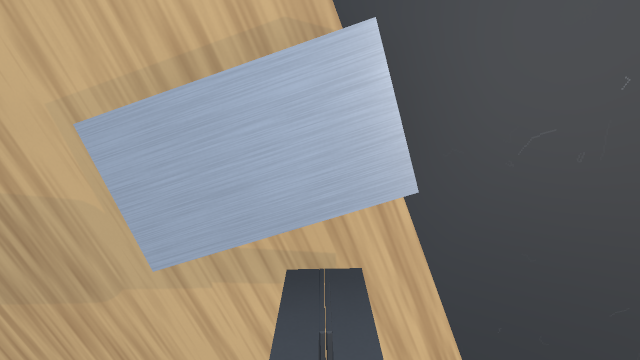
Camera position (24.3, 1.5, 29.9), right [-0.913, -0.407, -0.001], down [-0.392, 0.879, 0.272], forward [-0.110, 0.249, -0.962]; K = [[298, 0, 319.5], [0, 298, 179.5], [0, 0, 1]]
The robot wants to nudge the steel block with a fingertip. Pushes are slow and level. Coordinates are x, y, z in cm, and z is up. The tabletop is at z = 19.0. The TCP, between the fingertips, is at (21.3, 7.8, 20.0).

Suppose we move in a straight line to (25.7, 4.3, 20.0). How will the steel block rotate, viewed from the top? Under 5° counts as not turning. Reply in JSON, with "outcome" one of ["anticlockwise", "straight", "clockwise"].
{"outcome": "clockwise"}

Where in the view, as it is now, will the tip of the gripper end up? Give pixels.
(248, 155)

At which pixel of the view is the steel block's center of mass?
(260, 151)

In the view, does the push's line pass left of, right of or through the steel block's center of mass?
Left of it

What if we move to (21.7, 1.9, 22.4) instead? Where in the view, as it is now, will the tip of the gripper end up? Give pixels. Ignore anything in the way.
(404, 151)

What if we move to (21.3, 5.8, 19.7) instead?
(346, 236)

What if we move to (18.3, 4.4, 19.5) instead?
(431, 233)

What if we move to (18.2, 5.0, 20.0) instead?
(431, 252)

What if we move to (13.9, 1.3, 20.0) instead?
(585, 212)

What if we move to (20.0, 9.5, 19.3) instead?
(335, 315)
